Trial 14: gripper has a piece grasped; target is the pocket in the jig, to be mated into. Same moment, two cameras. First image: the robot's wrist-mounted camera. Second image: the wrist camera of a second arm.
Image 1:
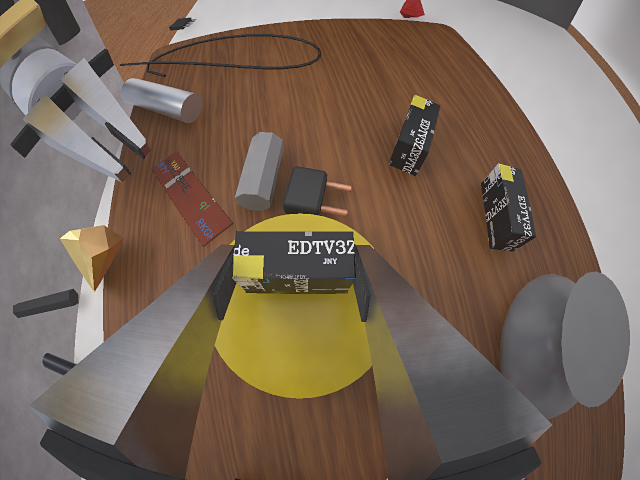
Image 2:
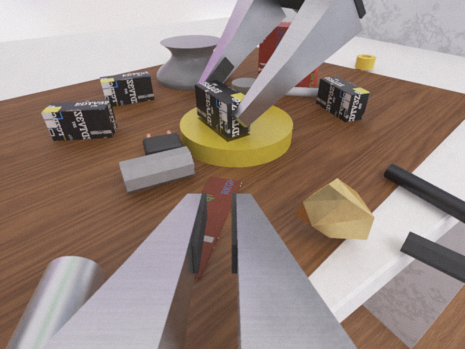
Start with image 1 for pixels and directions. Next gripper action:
It's lined up and straight, so push it straight in.
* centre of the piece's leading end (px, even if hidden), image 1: (296, 271)
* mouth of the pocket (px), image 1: (296, 273)
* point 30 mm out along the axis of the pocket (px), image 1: (294, 256)
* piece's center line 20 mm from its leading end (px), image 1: (294, 261)
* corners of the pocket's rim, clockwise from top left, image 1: (248, 252), (346, 252), (348, 293), (245, 292)
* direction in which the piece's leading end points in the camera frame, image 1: [0.00, 0.41, 0.91]
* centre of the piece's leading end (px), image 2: (222, 123)
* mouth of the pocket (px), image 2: (222, 125)
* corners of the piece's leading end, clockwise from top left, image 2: (198, 115), (217, 110), (249, 131), (227, 138)
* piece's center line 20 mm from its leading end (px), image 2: (221, 102)
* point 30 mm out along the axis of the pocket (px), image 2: (221, 94)
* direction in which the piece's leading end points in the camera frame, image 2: [0.01, 0.81, 0.59]
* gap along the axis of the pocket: 2.6 mm
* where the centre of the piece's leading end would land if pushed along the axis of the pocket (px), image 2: (222, 125)
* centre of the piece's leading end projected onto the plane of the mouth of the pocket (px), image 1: (296, 272)
